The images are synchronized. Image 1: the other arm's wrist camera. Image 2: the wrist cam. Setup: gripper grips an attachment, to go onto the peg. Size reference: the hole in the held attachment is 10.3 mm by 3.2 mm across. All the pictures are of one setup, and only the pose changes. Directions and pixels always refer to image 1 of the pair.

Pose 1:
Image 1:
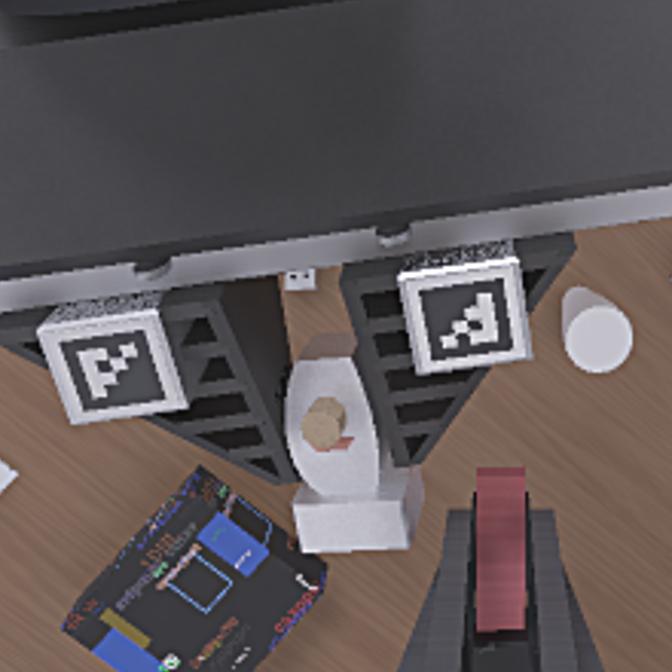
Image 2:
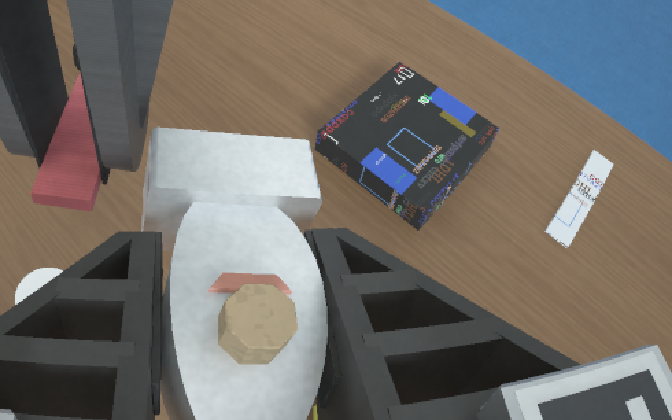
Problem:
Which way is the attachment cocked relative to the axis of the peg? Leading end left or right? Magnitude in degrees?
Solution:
8 degrees right
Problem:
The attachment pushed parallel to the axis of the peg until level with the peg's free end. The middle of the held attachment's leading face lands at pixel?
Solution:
(365, 533)

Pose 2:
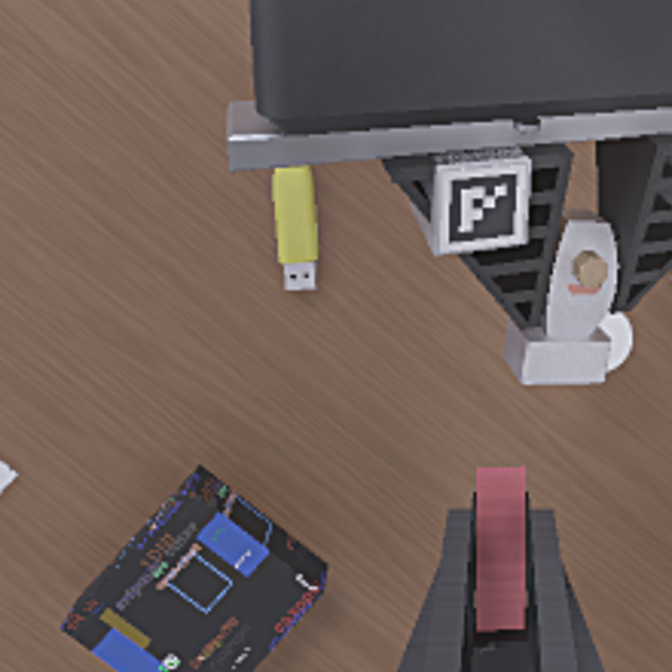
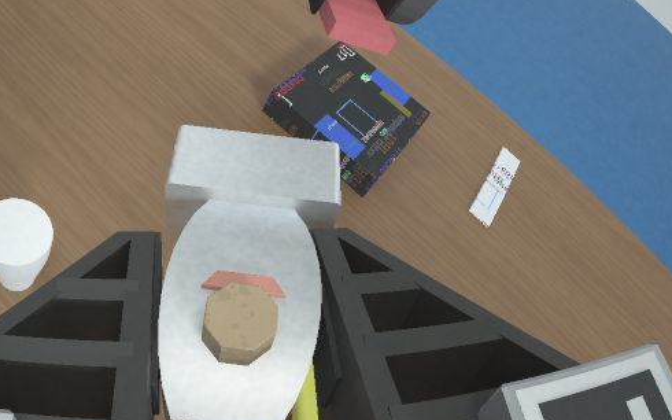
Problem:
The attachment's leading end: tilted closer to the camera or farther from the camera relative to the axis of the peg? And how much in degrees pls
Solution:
5 degrees closer
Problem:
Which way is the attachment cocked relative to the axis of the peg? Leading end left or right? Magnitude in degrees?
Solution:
9 degrees left
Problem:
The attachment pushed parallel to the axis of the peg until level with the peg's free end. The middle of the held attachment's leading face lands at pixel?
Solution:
(551, 423)

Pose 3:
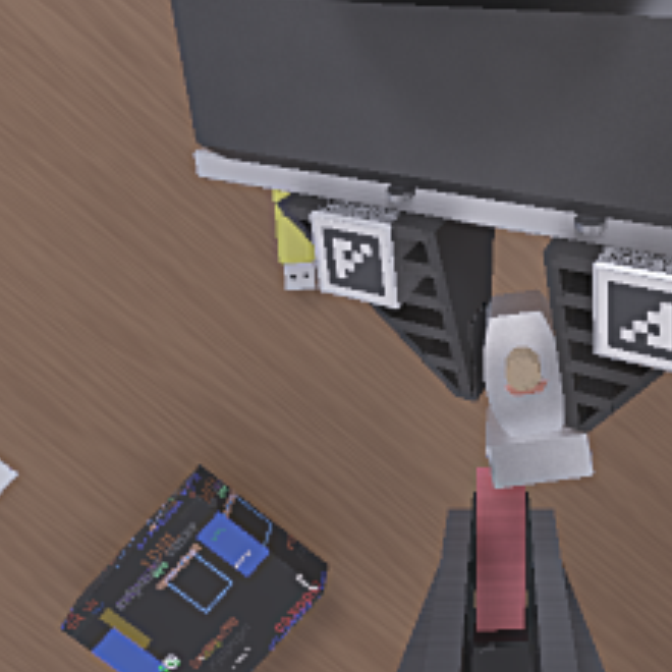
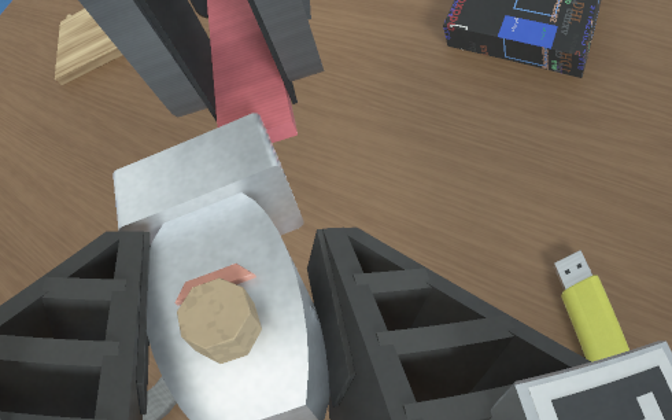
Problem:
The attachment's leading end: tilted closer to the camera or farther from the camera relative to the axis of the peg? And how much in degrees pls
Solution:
1 degree farther
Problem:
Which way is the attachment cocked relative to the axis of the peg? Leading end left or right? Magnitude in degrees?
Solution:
9 degrees right
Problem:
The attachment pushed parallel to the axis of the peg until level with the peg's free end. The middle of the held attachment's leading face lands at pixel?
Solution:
(542, 468)

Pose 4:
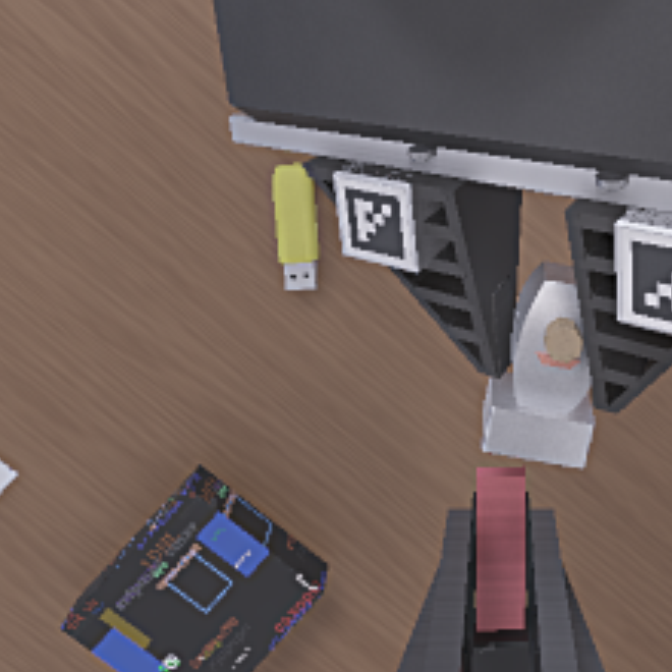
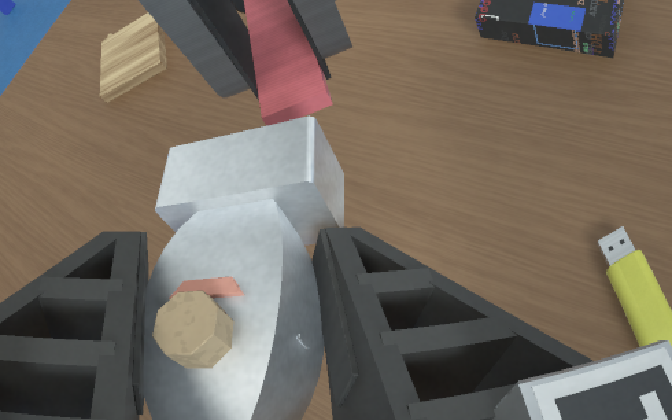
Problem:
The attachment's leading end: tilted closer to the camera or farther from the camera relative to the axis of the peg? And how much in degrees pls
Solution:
1 degree closer
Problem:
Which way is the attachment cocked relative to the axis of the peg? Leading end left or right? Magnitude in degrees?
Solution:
11 degrees left
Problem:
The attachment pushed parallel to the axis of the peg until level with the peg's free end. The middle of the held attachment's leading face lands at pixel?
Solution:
(530, 481)

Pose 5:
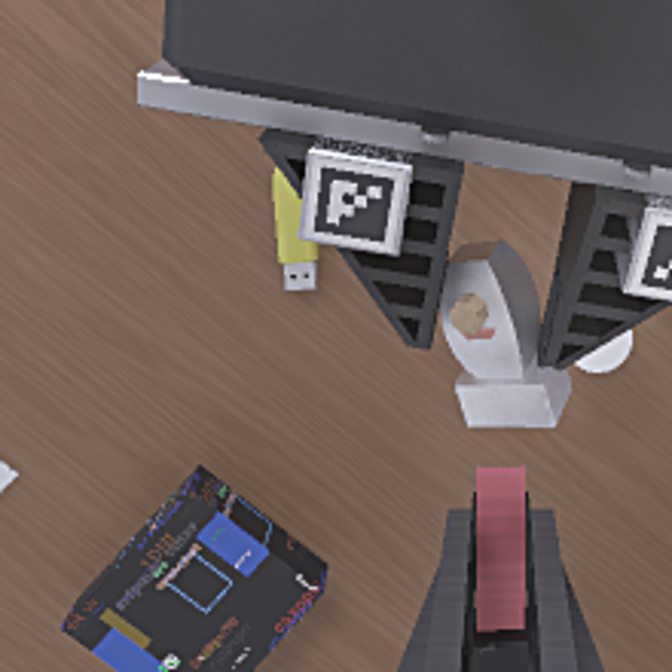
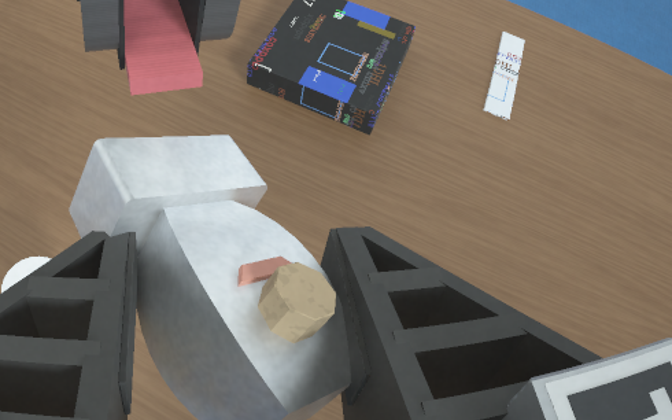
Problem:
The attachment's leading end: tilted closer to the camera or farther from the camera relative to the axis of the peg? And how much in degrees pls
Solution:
0 degrees
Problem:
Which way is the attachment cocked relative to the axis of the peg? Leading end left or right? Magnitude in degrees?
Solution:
16 degrees right
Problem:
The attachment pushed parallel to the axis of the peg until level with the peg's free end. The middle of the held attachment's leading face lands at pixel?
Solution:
(519, 455)
